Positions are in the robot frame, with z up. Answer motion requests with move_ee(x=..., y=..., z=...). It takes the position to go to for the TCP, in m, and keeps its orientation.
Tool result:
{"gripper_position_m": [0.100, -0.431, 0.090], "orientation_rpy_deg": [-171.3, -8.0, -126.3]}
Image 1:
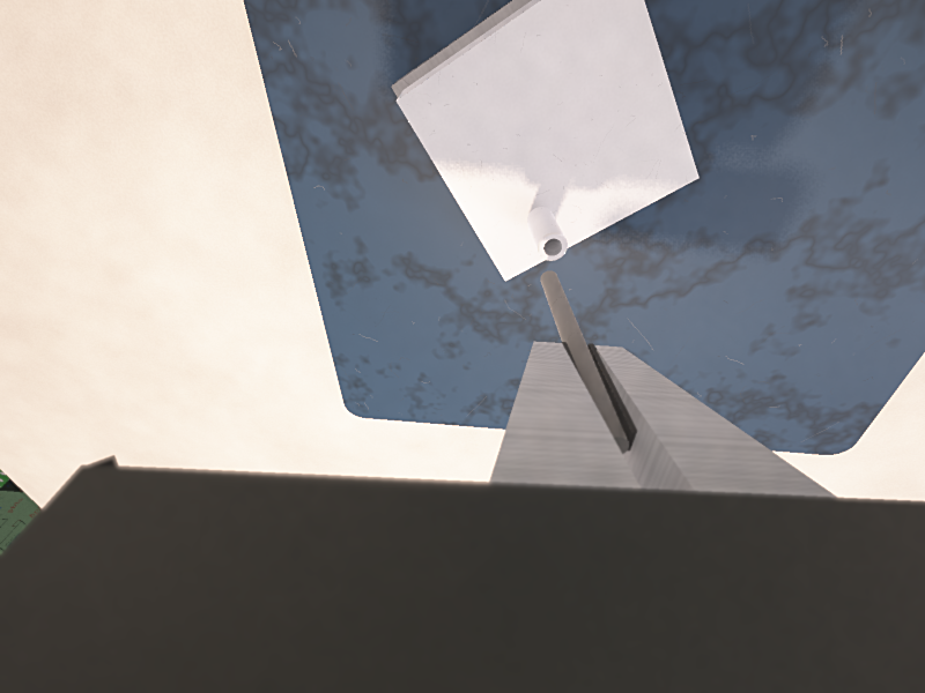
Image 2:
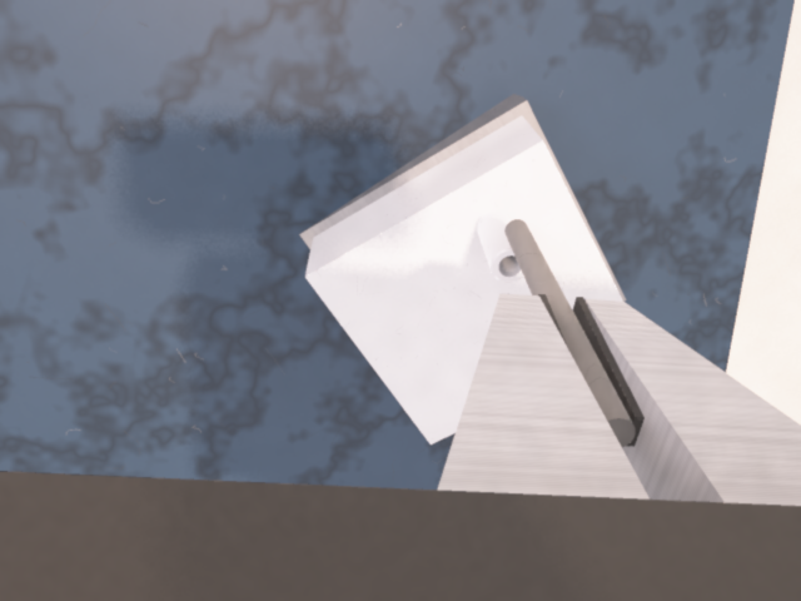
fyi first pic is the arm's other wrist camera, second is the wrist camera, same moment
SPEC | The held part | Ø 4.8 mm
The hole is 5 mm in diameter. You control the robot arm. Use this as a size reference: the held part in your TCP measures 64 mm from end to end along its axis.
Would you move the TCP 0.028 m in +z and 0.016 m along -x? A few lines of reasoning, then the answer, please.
Now at [0.100, -0.431, 0.090]
Move by [-0.016, 0.000, 0.028]
x: 0.100 - 0.016 = 0.084
y: -0.431 + 0.000 = -0.431
z: 0.090 + 0.028 = 0.118
Final answer: move_ee(x=0.084, y=-0.431, z=0.118)
